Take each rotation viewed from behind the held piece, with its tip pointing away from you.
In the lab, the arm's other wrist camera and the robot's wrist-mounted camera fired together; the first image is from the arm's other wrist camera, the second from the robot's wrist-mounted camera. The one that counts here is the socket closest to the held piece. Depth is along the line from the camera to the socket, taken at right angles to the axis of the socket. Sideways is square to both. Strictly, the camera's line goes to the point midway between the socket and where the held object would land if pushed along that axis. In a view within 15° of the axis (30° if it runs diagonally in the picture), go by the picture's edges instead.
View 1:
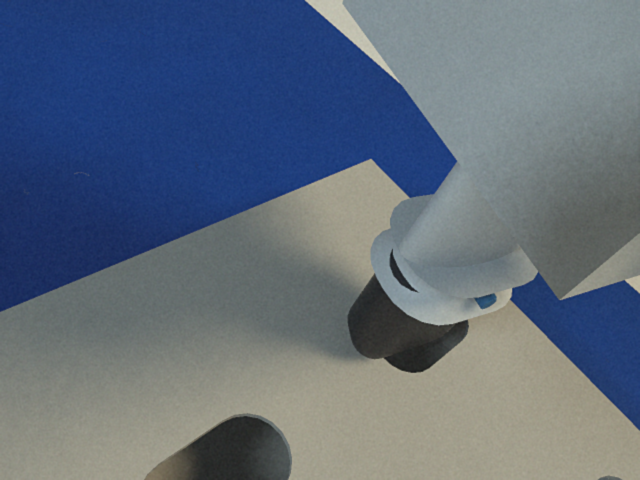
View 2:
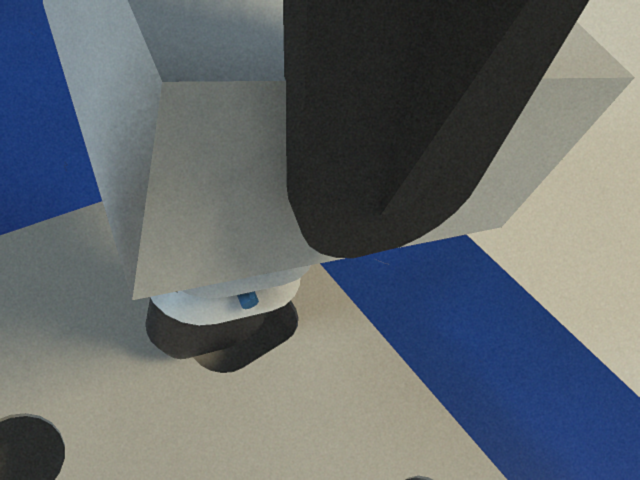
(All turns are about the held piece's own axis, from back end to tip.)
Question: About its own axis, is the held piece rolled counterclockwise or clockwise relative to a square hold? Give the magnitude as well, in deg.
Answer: counterclockwise, 5°

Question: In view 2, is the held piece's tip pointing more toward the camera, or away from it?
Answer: away
